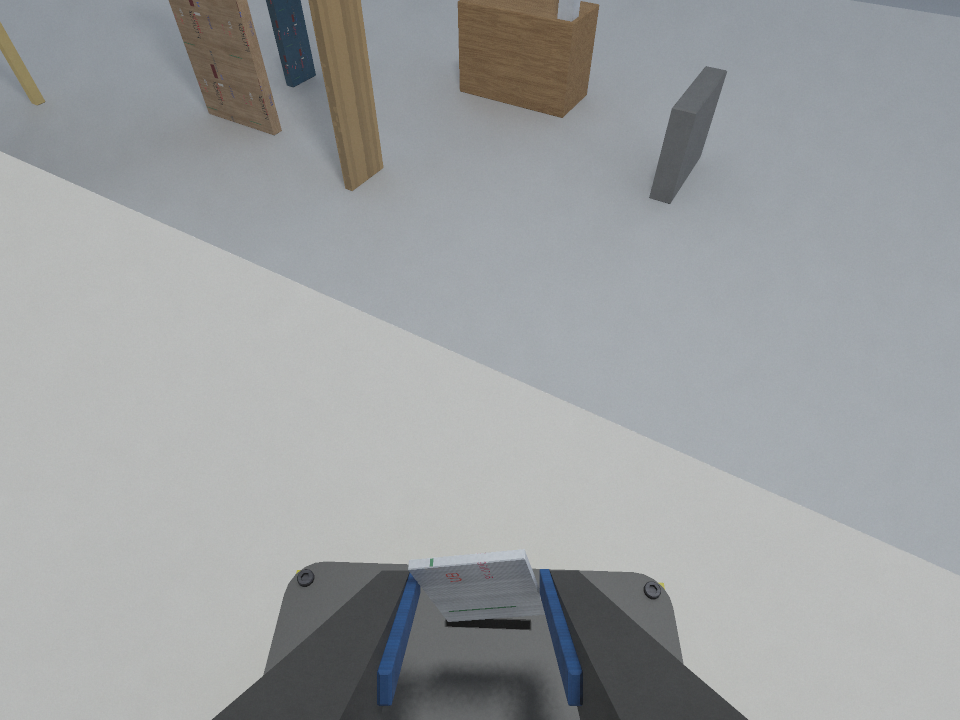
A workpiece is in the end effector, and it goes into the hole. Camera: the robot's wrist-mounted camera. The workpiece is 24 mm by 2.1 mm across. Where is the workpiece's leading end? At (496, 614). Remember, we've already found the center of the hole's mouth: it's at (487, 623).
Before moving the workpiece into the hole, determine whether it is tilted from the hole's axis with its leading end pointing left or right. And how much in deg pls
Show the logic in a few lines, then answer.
Leading end at (496, 614)
30 mm back along its center line: (467, 563)
If it were straight, that would be at (500, 564)
The difference has a component of 32.7 px left
At about 4.95 px/mm, that's 32.7 / 4.95 = 6.6 mm
Its back end leans asin(6.6 / 30) = 13° that way, so its leading end points right
So: 13° right
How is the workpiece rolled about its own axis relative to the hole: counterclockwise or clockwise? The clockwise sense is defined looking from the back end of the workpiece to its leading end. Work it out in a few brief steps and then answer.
Across its leading end, its midline runs from (448, 617) to (546, 610)
Matched to the hole, that would run from (448, 616) to (546, 612)
So it's rolled about 2° counterclockwise
So: counterclockwise
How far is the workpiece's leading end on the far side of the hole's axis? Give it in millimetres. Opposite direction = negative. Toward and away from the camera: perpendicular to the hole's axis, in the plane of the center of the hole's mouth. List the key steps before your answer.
Leading end at (496, 614), hole at (487, 623)
Gap along the axis ≈ 29.4 mm
Pushed straight in, it lands at (494, 649)
Its miss has a component of 25.2 px closer to the camera
Scale that way ≈ 3.77 px/mm
Offset = 25.2 / 3.77 = 6.7 mm
So: -6.7
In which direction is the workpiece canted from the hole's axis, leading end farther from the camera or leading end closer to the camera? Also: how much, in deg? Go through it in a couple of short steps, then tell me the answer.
Leading end at (496, 614)
30 mm back along its center line: (467, 563)
If it were straight, that would be at (500, 564)
The difference has a component of 0.6 px farther from the camera
At about 4.87 px/mm, that's 0.6 / 4.87 = 0.1 mm
Its back end leans asin(0.1 / 30) = 0° that way
So: 0°
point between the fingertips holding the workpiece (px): (479, 580)
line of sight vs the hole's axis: 17°
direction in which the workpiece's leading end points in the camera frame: [0.22, 0.66, 0.72]
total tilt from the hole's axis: 13°
